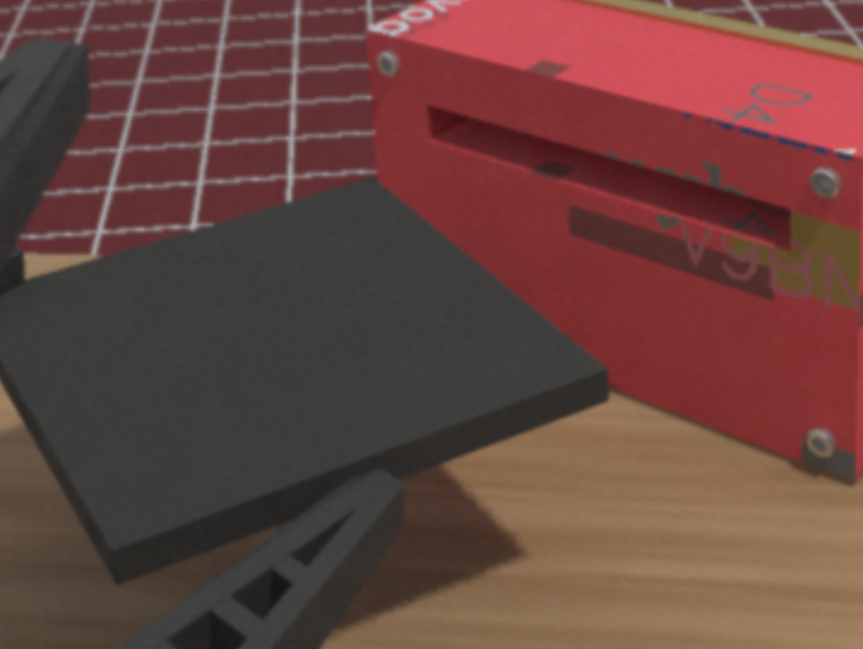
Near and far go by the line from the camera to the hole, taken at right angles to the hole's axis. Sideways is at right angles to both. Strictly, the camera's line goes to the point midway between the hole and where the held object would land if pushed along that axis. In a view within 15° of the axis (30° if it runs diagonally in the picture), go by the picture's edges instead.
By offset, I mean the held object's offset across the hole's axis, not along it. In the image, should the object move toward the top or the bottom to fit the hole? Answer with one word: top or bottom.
top
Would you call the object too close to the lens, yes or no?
No
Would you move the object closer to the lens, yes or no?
Yes
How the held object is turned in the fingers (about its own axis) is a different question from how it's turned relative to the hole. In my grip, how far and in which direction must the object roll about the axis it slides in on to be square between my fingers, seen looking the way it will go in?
7° clockwise
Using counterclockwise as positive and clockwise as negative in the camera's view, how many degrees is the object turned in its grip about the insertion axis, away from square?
+7°
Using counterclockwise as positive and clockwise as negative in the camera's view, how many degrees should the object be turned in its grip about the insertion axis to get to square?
-7°
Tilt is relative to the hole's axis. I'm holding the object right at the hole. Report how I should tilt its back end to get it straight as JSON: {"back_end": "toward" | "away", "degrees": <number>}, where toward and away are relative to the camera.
{"back_end": "toward", "degrees": 16}
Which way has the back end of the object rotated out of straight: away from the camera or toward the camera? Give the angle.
Away from the camera, 16°
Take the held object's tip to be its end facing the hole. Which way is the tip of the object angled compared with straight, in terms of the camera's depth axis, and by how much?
Toward the camera, 16°
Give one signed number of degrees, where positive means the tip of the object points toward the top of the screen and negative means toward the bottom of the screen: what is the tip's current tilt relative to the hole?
-14
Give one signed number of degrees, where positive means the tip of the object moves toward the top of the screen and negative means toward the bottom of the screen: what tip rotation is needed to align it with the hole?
14
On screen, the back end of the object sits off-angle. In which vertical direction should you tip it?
Down
